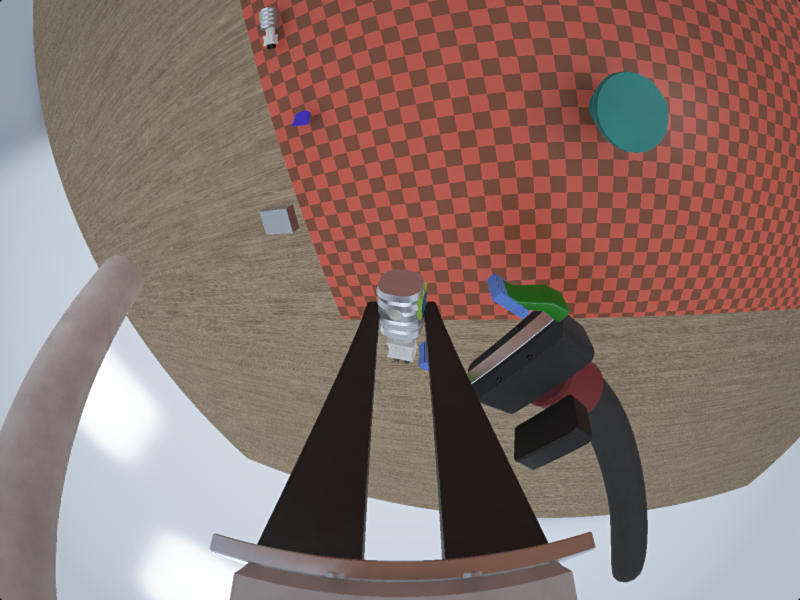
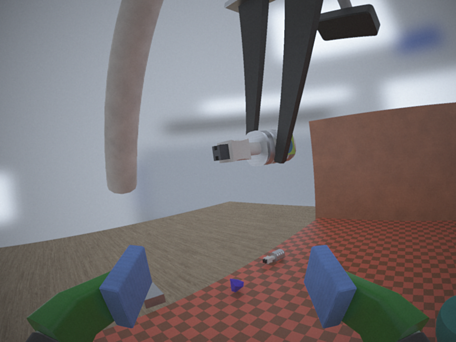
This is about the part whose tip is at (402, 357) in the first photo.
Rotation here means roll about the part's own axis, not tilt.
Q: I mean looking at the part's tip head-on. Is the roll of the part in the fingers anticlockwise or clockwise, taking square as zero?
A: Anticlockwise
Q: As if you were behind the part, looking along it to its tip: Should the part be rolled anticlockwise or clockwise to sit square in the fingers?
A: Anticlockwise
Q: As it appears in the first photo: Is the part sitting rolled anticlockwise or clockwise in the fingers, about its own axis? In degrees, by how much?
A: 15° clockwise
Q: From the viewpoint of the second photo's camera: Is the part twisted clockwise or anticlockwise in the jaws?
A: Anticlockwise
